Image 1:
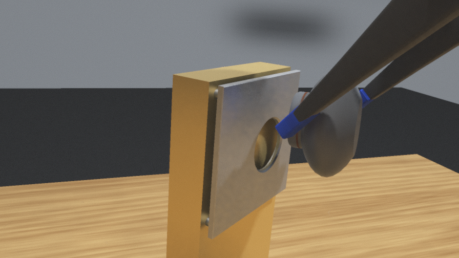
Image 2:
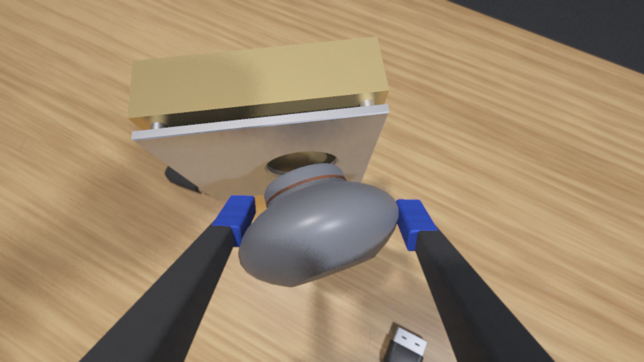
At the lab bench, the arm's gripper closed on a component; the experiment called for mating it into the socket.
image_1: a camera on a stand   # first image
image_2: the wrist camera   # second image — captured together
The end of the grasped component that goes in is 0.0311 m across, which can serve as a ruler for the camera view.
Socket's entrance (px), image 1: [269, 145]
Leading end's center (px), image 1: [294, 119]
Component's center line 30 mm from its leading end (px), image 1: [349, 126]
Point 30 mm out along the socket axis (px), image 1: [316, 158]
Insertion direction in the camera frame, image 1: [-0.82, -0.22, 0.52]
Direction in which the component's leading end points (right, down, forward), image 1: [-0.93, -0.13, 0.35]
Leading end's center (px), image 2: [303, 182]
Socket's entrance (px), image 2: [302, 166]
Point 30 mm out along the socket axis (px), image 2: [309, 232]
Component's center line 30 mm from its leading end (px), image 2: [329, 259]
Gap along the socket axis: 14 mm
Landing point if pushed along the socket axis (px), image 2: [299, 150]
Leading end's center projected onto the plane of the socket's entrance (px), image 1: [272, 114]
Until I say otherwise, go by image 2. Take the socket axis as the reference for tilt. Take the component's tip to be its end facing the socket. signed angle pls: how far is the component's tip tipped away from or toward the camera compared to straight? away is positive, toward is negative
+3°
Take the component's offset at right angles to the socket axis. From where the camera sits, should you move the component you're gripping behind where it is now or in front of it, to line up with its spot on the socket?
Behind
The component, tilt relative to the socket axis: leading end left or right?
Left
